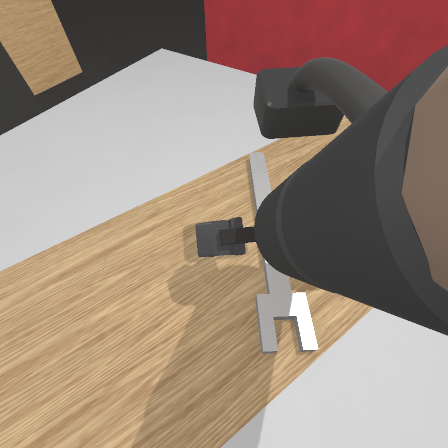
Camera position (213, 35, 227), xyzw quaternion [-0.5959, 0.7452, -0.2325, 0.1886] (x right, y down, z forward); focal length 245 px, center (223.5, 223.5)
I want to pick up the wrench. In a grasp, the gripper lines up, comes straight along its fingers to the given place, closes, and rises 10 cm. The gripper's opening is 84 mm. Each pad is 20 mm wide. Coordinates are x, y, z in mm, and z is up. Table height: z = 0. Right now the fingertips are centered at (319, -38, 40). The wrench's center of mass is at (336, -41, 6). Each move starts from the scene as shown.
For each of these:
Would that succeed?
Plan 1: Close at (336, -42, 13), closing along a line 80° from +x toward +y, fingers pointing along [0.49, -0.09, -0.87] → Yes.
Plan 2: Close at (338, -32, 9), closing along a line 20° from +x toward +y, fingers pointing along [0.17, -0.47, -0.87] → No.
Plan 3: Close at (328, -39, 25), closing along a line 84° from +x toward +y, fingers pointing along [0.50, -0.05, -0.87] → No.
